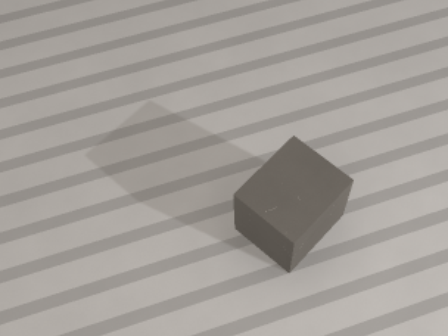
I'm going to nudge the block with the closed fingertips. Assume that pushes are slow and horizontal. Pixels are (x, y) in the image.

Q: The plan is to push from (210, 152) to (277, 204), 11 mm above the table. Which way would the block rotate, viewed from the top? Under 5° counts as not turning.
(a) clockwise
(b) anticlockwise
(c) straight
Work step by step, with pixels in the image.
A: In the image, it goes mostly right.
The center of mass is at (291, 205). Projected to the push's height, it's at (290, 214).
The push's line passes through the center of mass.
Pushing right, through the center of mass, slides it with almost no turn.
Answer: c
